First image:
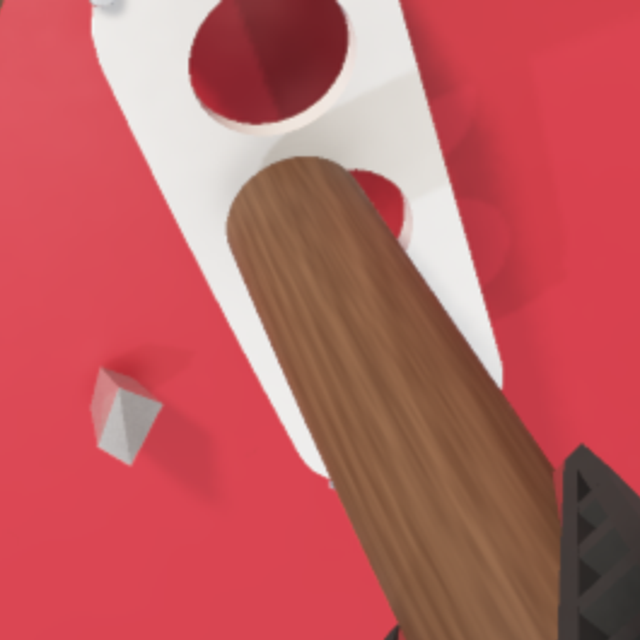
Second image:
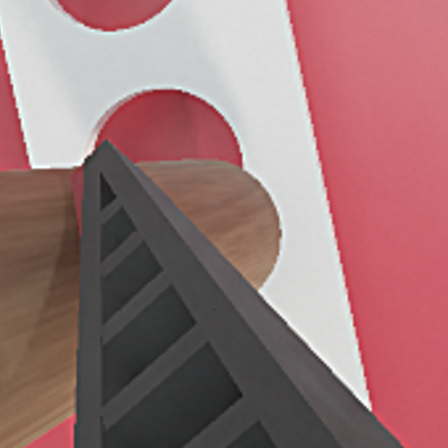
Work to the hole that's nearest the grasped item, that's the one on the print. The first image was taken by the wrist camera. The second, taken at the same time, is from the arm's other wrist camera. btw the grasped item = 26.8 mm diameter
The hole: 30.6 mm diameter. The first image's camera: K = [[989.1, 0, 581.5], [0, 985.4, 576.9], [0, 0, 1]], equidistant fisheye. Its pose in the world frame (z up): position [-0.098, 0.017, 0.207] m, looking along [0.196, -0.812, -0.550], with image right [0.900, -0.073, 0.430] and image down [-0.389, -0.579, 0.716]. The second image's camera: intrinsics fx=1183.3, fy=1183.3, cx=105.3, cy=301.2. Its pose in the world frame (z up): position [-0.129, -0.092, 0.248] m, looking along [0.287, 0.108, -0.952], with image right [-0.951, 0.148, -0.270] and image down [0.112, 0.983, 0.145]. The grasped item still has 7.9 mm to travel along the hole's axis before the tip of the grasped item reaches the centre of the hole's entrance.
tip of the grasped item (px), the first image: (295,220)
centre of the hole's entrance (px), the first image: (341,236)
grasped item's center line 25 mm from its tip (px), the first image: (333,287)
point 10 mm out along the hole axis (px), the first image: (354,260)
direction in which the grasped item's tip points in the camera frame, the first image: [-0.46, -0.72, 0.53]
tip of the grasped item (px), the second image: (205,235)
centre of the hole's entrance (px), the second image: (161,172)
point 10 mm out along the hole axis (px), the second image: (148,174)
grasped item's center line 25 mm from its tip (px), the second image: (170,247)
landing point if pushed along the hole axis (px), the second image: (214,231)
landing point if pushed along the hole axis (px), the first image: (287,202)
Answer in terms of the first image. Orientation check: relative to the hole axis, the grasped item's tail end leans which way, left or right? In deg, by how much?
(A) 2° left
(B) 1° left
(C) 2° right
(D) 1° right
C
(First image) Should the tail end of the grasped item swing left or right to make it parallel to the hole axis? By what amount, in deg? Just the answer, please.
2° left
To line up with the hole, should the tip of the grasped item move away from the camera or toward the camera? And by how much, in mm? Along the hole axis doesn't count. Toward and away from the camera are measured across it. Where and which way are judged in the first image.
13.2 mm away
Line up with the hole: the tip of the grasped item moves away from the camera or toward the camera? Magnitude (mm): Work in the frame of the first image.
13.2 mm away
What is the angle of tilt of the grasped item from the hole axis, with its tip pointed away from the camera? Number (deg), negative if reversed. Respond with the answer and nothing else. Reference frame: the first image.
-1
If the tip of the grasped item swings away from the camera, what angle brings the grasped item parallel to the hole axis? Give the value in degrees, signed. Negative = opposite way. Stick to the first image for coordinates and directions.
1
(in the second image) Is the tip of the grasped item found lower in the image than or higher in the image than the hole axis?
lower
